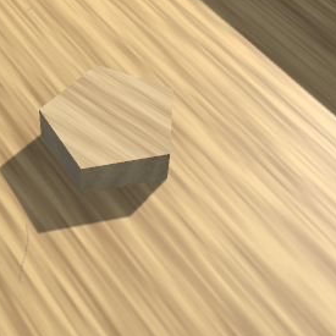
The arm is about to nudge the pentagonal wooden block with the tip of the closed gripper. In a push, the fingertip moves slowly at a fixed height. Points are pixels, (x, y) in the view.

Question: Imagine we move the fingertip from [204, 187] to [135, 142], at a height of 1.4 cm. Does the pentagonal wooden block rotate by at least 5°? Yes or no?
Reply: No

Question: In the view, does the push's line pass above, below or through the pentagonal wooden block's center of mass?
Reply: Through it

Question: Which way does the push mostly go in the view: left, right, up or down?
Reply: left
